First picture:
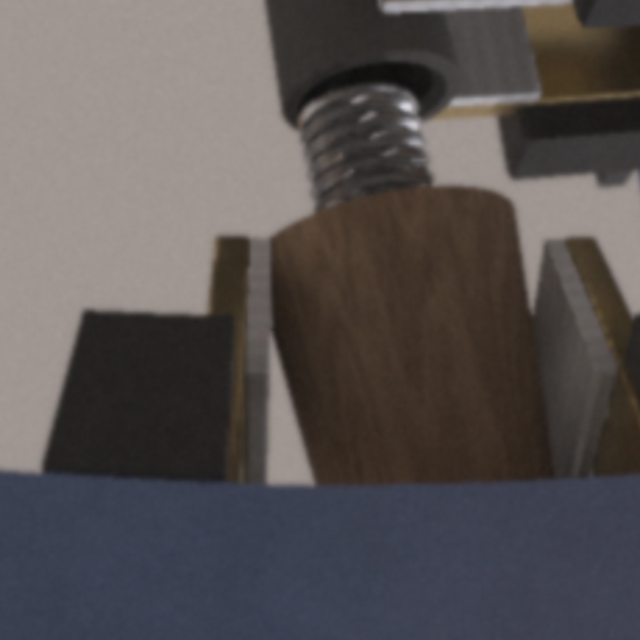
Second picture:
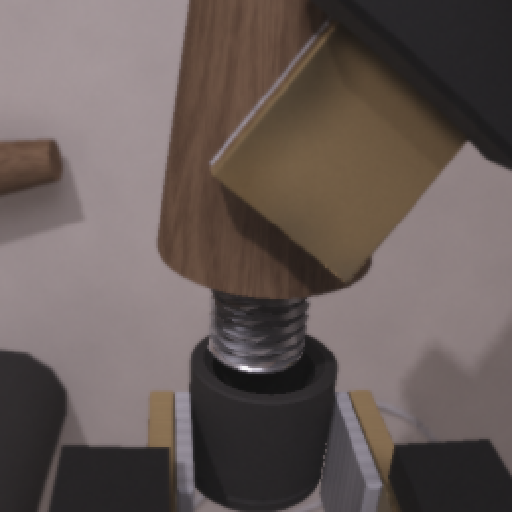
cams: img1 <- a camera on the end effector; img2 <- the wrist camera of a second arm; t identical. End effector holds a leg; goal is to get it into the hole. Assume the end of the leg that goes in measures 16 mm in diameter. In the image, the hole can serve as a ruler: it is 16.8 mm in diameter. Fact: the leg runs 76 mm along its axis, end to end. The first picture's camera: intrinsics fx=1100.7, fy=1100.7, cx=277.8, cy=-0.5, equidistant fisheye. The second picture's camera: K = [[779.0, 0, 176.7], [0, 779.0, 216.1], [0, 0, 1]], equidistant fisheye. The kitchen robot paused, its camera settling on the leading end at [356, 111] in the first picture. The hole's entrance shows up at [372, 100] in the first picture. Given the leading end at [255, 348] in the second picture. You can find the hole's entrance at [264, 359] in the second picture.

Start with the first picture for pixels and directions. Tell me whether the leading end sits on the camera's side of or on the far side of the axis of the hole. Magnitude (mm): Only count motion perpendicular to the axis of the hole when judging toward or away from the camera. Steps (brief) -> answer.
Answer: The first picture: leading end at [356, 111], hole at [372, 100]
The second picture: leading end at [255, 348], hole at [264, 359]
Let g be the gap along the axis, d the offset away from the first picture's camera, and s the offset to the right in the first picture
s ≈ -2.4 mm
In the first picture it looks 0.9 mm out along the axis: 0.89 g + 0.46 d = 0.9
In the second picture it looks -1.6 mm across the axis (right is positive): -0.95 d + 0.32 s = -1.6
Solving: g = 0.6 mm, d = 0.9 mm
Answer: far side, 0.9 mm
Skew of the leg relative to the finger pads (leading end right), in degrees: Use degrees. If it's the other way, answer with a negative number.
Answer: -10
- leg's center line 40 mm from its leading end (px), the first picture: [421, 412]
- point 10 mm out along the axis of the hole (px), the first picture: [386, 170]
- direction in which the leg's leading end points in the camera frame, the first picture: [-0.16, -0.82, 0.55]
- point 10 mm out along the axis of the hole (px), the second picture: [269, 304]
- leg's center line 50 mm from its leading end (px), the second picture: [280, 38]
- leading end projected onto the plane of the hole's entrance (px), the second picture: [255, 351]
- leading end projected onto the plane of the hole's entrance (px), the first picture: [355, 107]
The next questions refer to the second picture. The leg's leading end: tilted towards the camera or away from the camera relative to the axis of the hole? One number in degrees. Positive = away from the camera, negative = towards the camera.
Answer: 1
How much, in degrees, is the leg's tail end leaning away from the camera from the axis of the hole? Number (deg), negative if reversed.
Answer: -1
